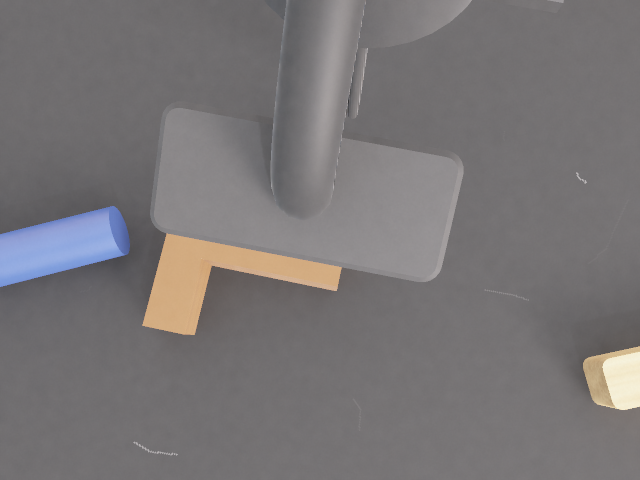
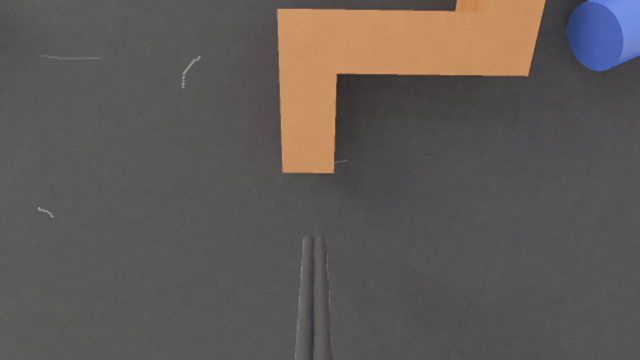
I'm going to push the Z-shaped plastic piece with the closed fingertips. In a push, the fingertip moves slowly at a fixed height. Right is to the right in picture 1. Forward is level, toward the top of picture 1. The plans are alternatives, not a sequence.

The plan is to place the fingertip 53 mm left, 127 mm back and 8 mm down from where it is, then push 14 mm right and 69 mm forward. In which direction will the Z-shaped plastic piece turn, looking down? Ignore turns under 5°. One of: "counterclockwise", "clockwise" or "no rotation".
counterclockwise

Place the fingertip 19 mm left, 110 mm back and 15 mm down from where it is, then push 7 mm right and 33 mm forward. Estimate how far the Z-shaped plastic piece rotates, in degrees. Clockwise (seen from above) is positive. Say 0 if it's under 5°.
-21
